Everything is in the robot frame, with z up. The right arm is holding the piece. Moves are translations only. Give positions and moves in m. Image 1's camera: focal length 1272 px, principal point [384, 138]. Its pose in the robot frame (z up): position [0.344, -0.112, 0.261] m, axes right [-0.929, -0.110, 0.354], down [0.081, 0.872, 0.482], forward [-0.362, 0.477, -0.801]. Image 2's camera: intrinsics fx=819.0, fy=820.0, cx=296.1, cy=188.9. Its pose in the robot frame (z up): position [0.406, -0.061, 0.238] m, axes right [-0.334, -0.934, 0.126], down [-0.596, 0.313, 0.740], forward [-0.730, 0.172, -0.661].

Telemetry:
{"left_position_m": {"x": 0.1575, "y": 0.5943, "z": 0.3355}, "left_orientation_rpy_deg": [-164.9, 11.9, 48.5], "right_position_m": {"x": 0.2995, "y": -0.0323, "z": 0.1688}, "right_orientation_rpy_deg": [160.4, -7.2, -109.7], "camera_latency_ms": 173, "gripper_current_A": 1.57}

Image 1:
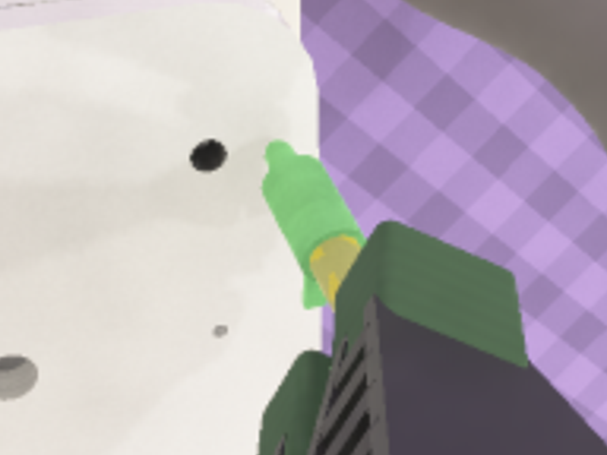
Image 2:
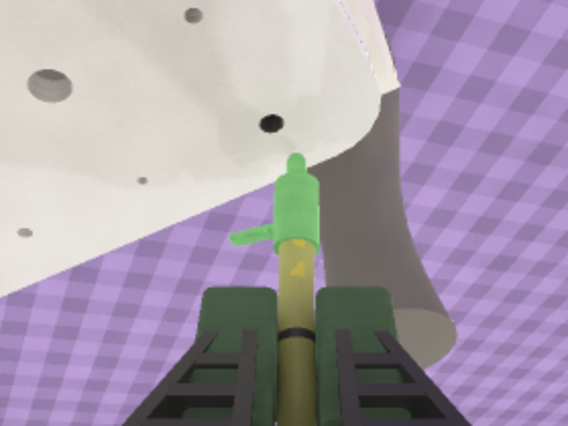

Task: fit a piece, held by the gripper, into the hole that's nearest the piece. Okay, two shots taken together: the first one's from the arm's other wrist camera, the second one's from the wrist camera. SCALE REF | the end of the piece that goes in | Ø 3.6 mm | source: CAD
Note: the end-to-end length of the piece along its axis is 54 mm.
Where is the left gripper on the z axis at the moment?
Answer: 0.3355 m
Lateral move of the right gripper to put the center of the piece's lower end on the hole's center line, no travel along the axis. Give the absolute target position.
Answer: {"x": 0.3069, "y": -0.0306, "z": 0.1688}
